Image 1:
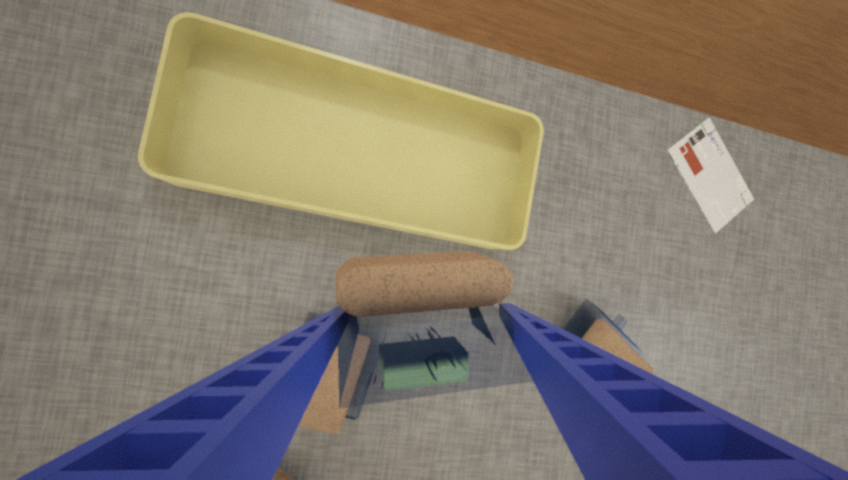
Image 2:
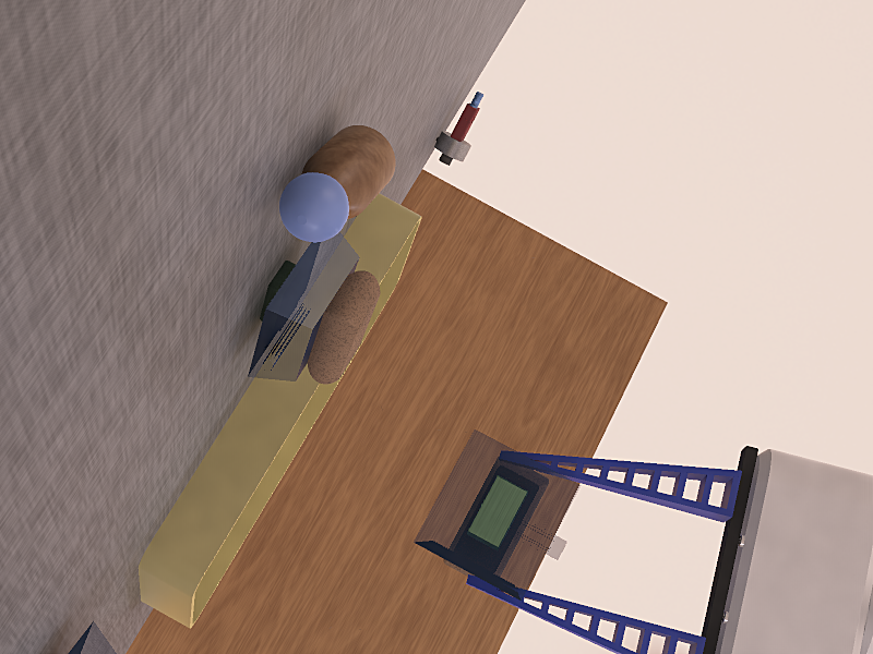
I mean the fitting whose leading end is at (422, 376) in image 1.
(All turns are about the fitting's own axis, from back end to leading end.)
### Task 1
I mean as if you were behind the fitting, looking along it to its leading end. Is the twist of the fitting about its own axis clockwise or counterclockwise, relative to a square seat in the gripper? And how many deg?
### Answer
13° counterclockwise
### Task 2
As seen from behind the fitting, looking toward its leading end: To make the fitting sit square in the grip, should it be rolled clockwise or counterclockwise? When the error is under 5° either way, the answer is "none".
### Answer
clockwise
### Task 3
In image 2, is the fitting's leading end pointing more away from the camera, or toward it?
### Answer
toward
